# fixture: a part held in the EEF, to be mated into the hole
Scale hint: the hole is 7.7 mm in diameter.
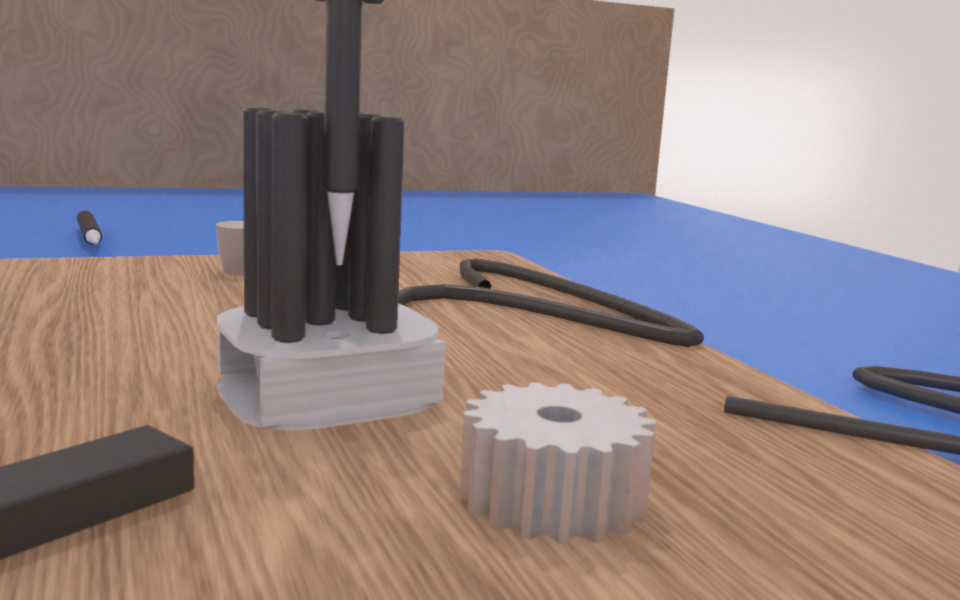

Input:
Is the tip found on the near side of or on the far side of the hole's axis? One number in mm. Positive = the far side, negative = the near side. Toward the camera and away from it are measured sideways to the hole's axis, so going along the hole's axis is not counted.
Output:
-2
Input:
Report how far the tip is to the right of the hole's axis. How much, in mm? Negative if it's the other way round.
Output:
0
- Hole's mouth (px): (336, 334)
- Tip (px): (339, 264)
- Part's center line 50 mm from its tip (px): (342, 78)
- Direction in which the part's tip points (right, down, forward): [-0.06, 0.97, 0.24]
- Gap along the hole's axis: 21 mm
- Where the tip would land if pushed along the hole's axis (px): (337, 337)
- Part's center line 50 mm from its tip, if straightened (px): (342, 78)
